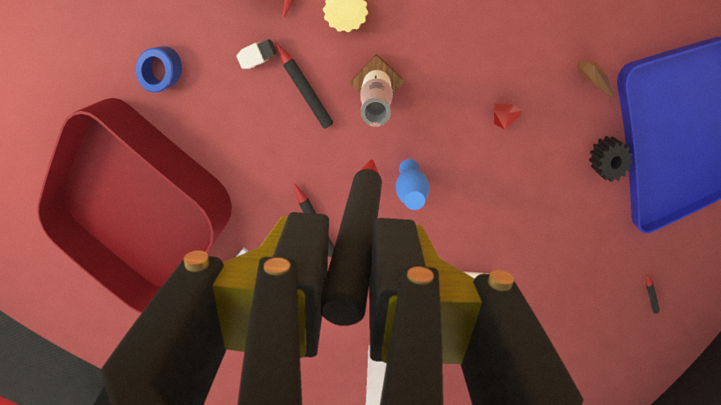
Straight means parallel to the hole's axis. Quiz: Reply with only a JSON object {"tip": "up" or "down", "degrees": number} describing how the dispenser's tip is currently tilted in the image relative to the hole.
{"tip": "up", "degrees": 2.4}

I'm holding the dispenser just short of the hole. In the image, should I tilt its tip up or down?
Down

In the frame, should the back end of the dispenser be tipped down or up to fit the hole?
up

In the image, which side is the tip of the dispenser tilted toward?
Right

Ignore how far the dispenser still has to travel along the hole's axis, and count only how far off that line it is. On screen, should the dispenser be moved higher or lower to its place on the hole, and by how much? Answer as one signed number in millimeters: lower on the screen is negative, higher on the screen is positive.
+5.5 mm

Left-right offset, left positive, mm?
0.8 mm

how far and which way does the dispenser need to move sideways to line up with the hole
0.8 mm right

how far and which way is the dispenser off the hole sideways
0.8 mm left
